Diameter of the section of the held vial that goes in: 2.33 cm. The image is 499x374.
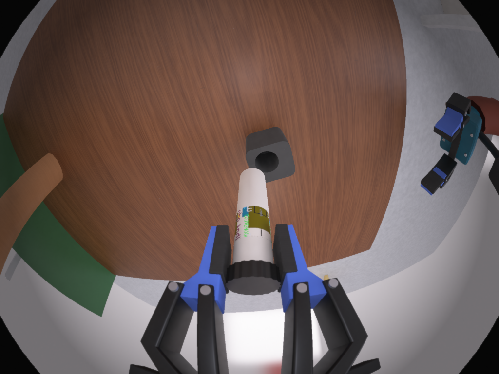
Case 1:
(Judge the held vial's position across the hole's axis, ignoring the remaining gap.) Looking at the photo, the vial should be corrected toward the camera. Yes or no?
Yes
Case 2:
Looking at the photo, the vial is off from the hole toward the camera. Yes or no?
No
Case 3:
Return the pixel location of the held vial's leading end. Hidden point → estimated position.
[252, 178]
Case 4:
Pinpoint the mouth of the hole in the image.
[266, 162]
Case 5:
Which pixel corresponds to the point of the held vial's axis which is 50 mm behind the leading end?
[252, 217]
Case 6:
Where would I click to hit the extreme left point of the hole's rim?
[254, 163]
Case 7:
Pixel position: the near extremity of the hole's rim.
[265, 151]
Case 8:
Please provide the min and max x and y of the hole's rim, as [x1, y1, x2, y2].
[254, 151, 278, 172]
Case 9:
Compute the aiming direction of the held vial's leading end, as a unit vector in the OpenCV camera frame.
[0.01, -0.59, 0.80]
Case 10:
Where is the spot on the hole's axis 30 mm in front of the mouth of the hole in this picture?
[270, 178]
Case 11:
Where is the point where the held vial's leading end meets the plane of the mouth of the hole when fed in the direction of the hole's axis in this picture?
[251, 168]
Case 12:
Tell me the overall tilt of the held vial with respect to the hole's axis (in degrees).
1°
